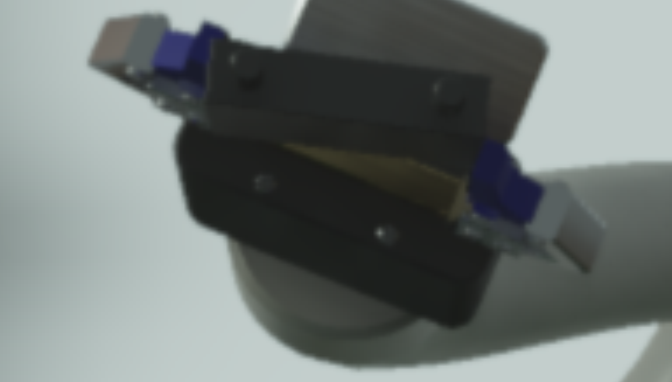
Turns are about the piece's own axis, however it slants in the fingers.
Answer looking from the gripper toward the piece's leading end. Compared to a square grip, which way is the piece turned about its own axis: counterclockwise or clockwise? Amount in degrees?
clockwise, 16°
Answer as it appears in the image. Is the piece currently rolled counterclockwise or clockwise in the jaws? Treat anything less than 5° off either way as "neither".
counterclockwise
